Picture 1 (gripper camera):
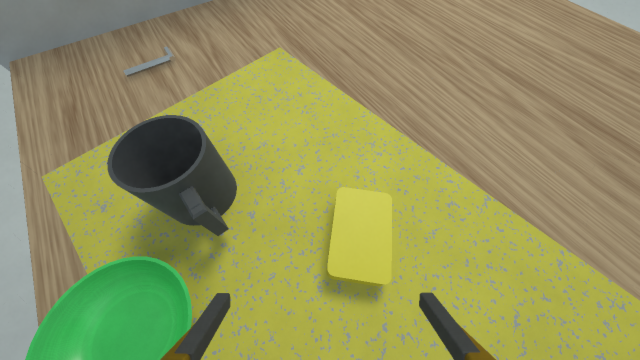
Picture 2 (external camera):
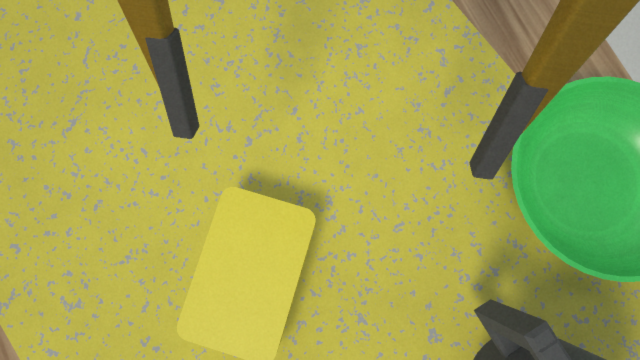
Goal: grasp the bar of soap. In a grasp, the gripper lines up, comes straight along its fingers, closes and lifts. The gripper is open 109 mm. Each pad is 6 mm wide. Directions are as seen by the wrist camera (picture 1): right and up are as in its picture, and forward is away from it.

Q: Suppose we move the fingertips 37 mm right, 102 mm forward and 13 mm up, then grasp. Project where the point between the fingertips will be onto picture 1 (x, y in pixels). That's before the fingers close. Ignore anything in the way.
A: (359, 235)

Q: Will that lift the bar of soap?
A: Yes.

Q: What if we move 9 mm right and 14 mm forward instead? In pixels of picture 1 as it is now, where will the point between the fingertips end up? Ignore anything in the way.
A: (339, 288)
